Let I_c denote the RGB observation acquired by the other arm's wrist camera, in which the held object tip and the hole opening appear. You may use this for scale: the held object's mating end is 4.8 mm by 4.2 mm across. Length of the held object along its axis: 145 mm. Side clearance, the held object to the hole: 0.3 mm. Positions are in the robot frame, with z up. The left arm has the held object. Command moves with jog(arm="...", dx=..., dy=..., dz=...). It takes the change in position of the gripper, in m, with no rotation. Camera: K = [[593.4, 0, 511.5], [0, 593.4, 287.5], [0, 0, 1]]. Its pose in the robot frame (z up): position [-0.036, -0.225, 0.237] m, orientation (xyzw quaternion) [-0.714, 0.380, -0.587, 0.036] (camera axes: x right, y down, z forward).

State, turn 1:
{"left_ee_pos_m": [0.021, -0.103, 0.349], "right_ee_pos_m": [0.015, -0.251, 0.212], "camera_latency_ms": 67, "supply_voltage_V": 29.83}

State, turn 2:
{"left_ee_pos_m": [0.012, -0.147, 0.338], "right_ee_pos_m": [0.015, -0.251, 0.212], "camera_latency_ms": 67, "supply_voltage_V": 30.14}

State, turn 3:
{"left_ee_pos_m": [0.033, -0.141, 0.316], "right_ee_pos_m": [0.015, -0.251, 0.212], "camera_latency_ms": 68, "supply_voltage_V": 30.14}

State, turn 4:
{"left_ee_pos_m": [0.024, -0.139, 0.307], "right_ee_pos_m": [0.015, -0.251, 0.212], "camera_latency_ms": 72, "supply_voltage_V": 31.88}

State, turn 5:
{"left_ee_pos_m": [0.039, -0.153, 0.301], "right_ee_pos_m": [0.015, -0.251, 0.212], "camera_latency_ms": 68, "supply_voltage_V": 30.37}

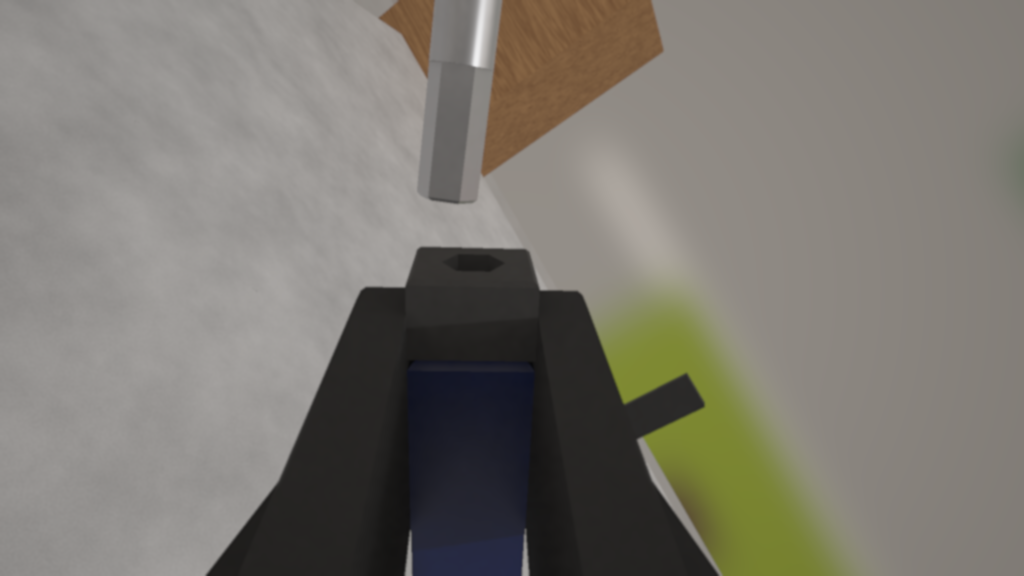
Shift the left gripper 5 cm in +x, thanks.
jog(arm="left", dx=0.050, dy=0.000, dz=0.000)

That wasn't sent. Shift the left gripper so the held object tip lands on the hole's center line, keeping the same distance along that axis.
jog(arm="left", dx=0.001, dy=-0.001, dz=0.002)
